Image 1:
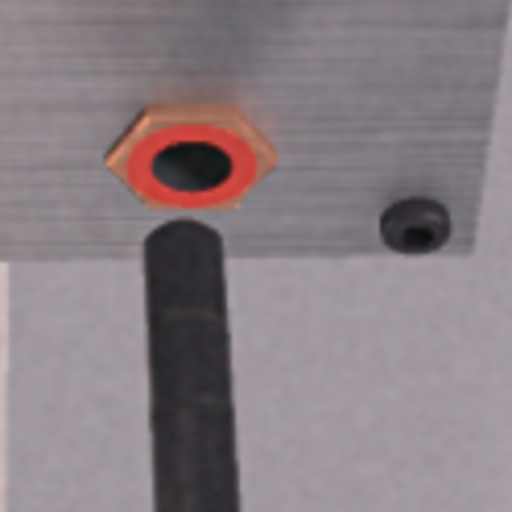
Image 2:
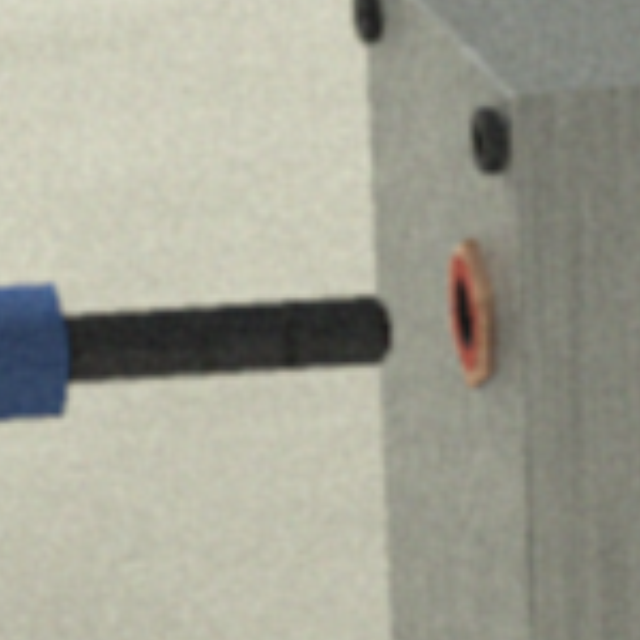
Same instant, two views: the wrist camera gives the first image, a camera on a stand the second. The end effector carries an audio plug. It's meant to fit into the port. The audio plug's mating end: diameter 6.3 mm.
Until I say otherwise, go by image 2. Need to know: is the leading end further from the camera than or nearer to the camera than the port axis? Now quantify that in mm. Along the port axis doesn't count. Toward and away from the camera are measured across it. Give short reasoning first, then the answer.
Image 2: leading end at (386, 329), port at (464, 314)
Image 1: leading end at (182, 235), port at (191, 166)
Let g be the gap along the axis, d the offset away from image 2's camera, and s the offset downward in image 2
s ≈ 0.7 mm
In image 2 it looks 7.0 mm out along the axis: 0.97 g + 0.22 d = 7.0
In image 1 it looks 5.3 mm out along the axis: 0.78 g - 0.59 d + 0.2 s = 5.3
Solving: g = 7.1 mm, d = 0.6 mm
So: further, 0.6 mm
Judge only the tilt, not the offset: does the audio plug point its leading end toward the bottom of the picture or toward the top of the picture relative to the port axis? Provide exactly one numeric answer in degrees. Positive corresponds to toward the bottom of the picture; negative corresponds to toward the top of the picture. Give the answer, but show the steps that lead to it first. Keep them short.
Leading end at (386, 329)
30 mm back along its center line: (56, 350)
If it were straight, that would be at (56, 360)
The difference has a component of 10.2 px toward the top of the picture
At about 11.36 px/mm, that's 10.2 / 11.36 = 0.9 mm
Its back end leans asin(0.9 / 30) = 2° that way, so its leading end points toward the bottom of the picture
So: +2
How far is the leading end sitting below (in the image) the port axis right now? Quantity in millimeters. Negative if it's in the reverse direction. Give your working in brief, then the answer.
Leading end at (386, 329), port at (464, 314)
Gap along the axis ≈ 7.1 mm
Pushed straight in, it lands at (464, 322)
Its miss has a component of 7.9 px toward the bottom of the picture
Scale that way ≈ 11.29 px/mm
Offset = 7.9 / 11.29 = 0.7 mm
So: +0.7
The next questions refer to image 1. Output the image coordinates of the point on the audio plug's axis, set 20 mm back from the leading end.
(194, 457)
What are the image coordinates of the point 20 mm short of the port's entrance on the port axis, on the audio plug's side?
(195, 377)
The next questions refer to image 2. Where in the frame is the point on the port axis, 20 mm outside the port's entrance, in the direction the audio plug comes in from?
(245, 334)
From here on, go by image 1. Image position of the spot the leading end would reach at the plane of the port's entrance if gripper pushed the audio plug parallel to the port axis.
(181, 164)
